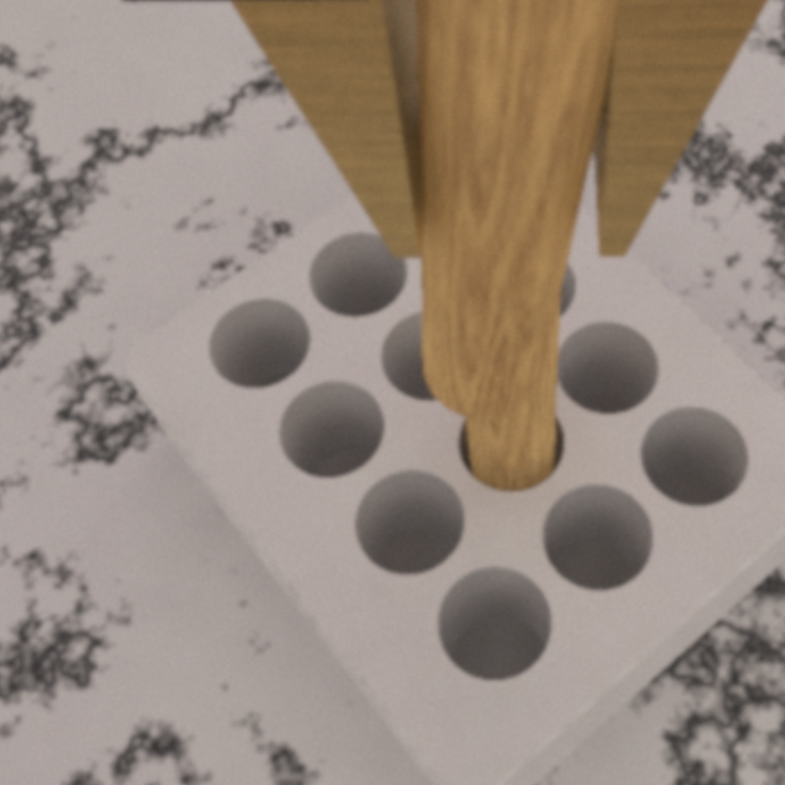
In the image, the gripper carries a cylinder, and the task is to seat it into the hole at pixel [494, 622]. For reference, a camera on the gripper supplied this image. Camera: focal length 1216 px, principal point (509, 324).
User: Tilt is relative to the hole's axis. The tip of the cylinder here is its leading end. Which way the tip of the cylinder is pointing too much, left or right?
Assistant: It points too much to the left.
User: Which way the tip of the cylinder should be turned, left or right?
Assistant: It should be turned to the right.
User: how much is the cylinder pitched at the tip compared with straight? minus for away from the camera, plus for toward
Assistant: -5°
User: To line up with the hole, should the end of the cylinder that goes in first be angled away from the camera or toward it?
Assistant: toward
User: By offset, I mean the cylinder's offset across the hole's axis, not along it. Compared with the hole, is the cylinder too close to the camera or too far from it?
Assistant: Too far
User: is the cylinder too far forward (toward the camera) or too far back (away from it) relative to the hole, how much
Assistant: too far back, 17.0 mm
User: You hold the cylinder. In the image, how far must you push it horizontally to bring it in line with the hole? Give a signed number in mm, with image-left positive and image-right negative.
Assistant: +1.6 mm
